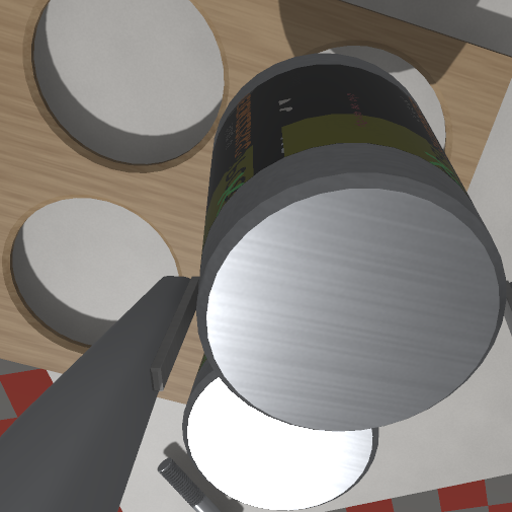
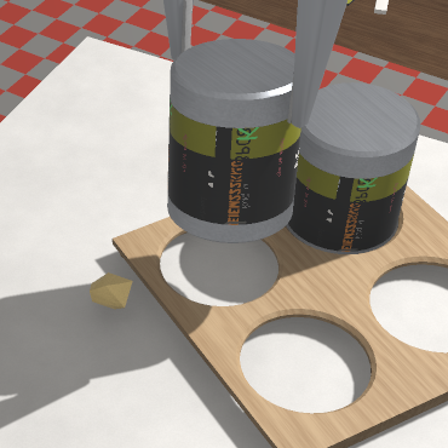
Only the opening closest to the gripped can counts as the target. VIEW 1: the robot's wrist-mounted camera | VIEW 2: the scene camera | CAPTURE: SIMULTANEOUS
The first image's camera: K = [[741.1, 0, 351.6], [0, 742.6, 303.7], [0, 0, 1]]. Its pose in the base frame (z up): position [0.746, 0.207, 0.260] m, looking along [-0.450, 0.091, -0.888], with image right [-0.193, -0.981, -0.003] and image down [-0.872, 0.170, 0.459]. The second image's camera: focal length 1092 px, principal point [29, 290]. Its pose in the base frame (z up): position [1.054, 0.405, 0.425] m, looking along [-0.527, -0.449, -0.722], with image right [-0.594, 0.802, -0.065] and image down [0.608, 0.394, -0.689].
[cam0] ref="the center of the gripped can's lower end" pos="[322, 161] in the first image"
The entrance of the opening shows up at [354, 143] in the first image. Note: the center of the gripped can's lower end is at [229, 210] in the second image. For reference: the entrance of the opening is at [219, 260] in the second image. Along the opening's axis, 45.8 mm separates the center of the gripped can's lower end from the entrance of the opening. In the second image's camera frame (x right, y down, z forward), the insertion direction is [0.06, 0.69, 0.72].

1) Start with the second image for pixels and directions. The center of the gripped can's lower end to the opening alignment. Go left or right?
left
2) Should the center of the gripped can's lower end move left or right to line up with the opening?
left
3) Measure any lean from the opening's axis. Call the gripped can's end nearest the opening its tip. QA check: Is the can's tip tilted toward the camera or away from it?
The tip is tilted 9° toward the camera.
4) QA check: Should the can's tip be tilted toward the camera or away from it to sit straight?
The tip should be tilted 9° away from the camera.
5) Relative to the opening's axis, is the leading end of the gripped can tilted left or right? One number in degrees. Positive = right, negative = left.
1
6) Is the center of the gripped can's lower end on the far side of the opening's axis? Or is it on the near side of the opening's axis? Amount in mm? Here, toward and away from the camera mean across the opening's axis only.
near side, 11 mm
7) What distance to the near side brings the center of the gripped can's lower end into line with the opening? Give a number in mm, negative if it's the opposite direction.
-11
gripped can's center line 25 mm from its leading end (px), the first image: [330, 201]
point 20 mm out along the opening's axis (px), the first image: [354, 160]
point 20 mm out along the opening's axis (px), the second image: [221, 233]
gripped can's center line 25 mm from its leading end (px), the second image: [232, 166]
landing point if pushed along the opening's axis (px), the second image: [223, 275]
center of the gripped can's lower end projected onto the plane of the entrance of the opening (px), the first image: [327, 122]
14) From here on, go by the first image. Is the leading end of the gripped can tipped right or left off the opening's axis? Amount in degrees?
left, 7°
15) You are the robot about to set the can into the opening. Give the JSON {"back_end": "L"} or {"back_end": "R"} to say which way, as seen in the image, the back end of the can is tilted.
{"back_end": "R"}
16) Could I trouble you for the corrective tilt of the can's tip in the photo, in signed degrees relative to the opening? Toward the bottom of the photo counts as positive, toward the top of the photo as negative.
+7°
